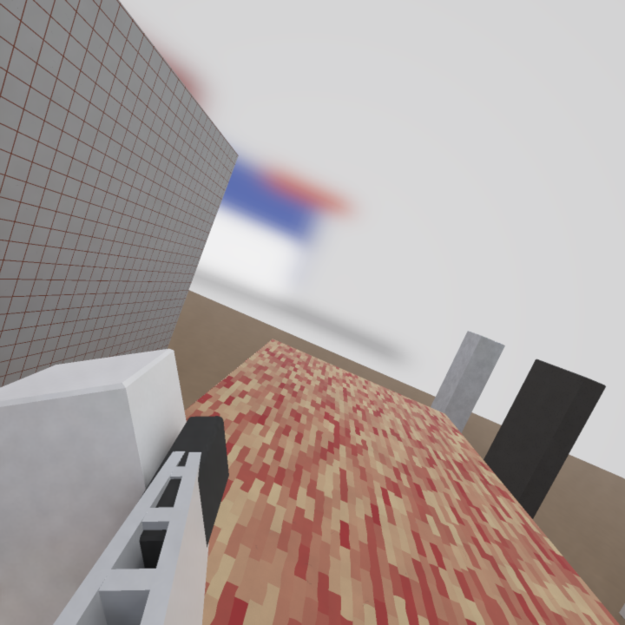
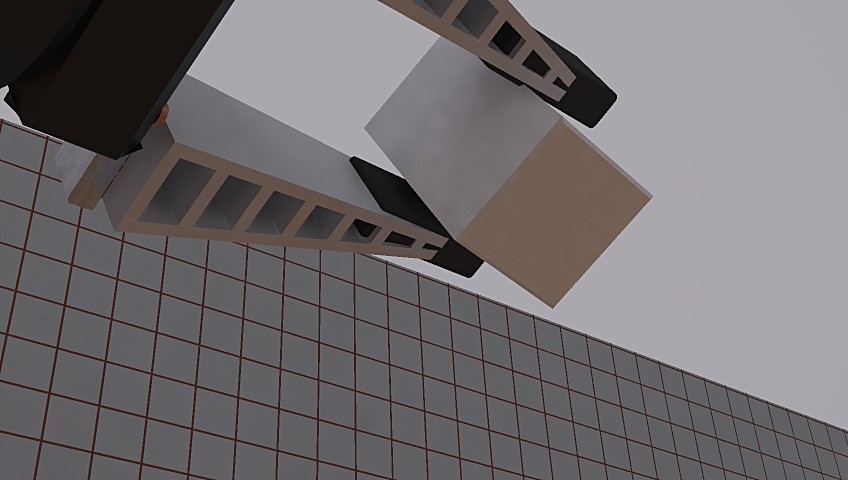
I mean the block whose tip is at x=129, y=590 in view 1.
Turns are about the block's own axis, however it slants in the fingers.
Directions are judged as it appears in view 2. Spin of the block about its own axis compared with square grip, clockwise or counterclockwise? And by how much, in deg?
Clockwise, 7°
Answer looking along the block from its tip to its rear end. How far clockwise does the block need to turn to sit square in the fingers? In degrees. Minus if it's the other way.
-7
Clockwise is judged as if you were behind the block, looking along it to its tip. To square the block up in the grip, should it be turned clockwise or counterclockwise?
Clockwise
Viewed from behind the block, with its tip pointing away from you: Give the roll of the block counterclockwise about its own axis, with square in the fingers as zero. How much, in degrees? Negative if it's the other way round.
7
